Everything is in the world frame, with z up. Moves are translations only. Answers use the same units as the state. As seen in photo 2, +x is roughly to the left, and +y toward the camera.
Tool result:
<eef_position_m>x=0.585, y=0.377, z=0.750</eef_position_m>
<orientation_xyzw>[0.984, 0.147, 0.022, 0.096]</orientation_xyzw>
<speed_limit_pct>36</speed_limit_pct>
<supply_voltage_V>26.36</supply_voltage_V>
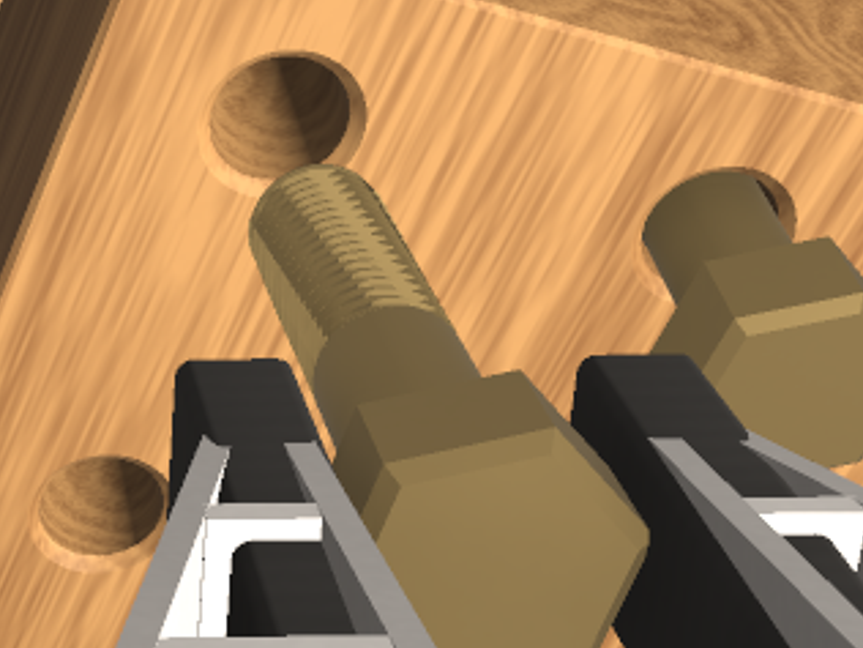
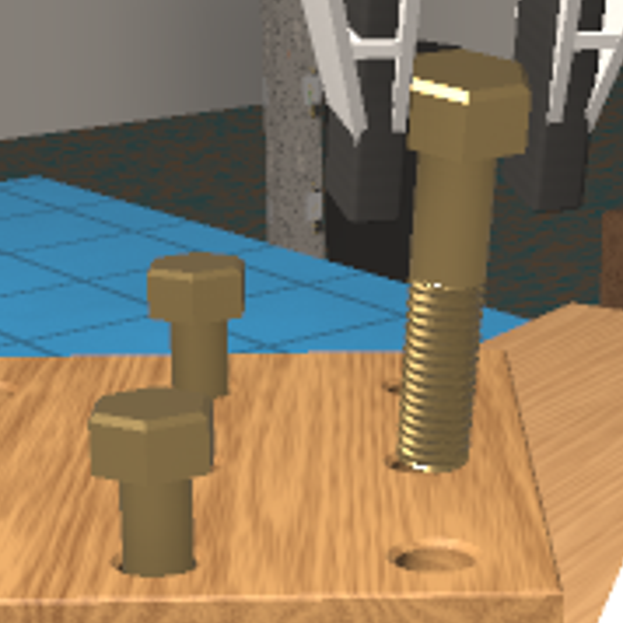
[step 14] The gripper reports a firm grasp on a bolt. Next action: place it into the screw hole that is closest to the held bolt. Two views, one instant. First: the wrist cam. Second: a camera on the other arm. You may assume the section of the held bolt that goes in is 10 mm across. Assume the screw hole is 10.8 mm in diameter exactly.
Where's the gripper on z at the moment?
0.750 m

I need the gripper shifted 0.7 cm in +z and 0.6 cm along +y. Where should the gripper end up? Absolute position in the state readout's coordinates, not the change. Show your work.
Now at x=0.585, y=0.377, z=0.750
Move by x=0.000, y=0.006, z=0.007
x: 0.585 + 0.000 = 0.585
y: 0.377 + 0.006 = 0.383
z: 0.750 + 0.007 = 0.757
=> x=0.585, y=0.383, z=0.757
